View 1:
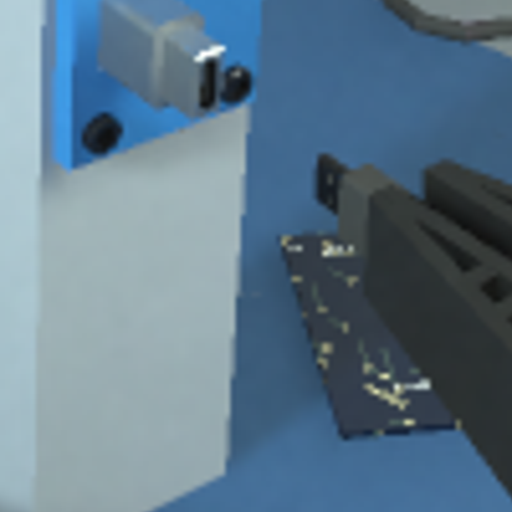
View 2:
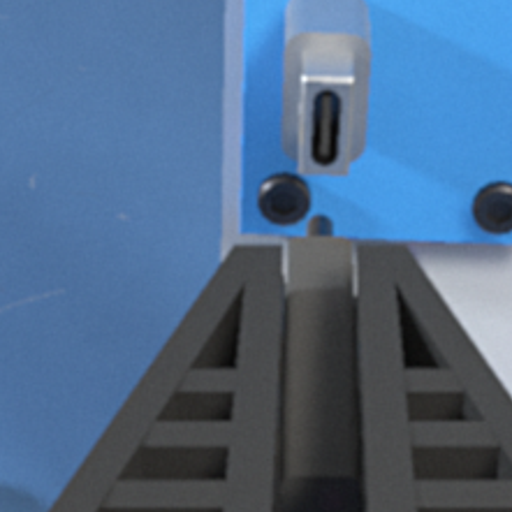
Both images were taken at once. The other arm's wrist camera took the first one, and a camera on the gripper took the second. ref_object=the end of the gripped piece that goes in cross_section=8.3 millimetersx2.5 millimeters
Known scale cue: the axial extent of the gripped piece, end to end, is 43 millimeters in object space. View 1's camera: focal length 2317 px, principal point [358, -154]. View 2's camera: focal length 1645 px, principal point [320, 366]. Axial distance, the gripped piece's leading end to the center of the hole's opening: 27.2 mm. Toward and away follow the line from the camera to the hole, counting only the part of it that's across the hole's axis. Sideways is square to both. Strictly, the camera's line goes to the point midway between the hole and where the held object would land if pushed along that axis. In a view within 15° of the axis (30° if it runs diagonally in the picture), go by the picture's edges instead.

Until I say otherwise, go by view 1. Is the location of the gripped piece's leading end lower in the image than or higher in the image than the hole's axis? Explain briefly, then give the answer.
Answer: Tip at [321, 176], hole at [209, 85]
Gap along the axis ≈ 27.2 mm
Pushed straight in, it lands at [205, 91]
Its miss has a component of 6.8 px toward the bottom of the picture
Scale that way ≈ 6.73 px/mm
Offset = 6.8 / 6.73 = 1.0 mm
Final answer: Lower
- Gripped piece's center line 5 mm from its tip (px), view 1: [343, 192]
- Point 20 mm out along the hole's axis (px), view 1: [293, 146]
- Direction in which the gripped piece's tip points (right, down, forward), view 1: [-0.65, -0.37, 0.66]
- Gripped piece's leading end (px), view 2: [320, 253]
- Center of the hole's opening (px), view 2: [325, 128]
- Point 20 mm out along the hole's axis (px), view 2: [326, 211]
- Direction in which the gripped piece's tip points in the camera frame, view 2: [0.00, -0.52, 0.85]
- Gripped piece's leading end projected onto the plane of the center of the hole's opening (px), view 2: [320, 135]
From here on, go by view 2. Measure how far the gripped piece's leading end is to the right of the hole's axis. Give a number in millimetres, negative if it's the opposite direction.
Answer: -0.6
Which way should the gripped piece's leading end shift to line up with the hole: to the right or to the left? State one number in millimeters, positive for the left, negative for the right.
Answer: -0.6
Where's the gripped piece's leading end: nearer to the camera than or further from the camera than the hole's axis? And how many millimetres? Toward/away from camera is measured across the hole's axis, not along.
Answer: Further, 0.8 mm
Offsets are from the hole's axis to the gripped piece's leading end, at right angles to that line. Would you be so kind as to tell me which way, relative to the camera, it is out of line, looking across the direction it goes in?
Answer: Away from the camera
